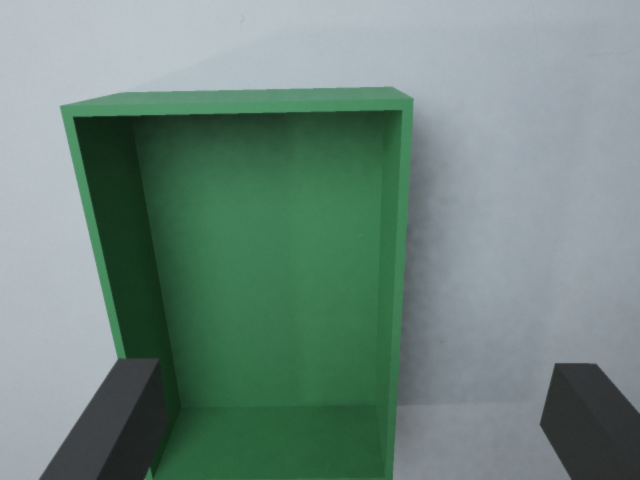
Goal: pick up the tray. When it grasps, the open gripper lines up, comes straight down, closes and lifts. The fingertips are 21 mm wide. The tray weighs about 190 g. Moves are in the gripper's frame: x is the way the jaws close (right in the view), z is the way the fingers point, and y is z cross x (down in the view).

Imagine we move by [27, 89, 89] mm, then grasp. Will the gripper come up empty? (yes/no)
no

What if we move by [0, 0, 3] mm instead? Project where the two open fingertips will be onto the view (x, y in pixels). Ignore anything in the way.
[169, 379] and [539, 382]
